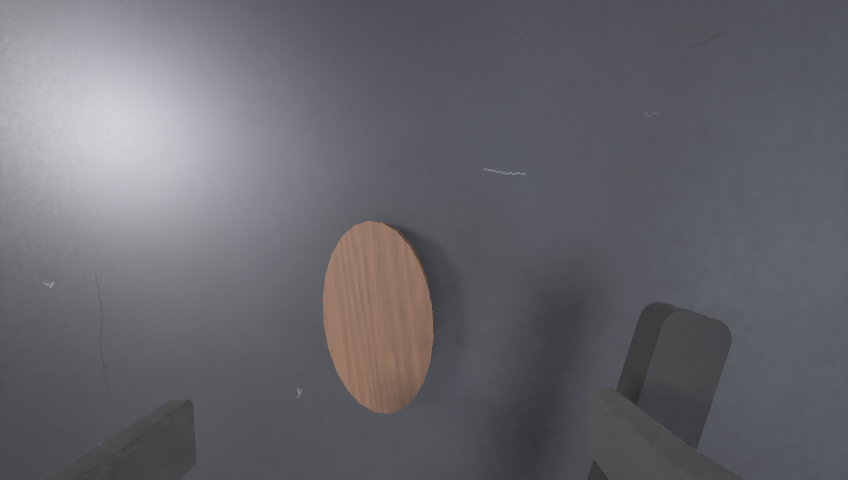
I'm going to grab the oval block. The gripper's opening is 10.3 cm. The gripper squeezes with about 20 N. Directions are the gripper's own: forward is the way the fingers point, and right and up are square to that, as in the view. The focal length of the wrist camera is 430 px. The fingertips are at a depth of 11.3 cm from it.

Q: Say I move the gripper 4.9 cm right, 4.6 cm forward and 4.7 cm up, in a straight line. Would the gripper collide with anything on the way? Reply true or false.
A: true

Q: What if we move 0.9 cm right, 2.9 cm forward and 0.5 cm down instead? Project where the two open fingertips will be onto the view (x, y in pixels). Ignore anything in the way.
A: (270, 405) and (584, 396)

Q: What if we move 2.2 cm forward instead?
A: (232, 398) and (561, 389)
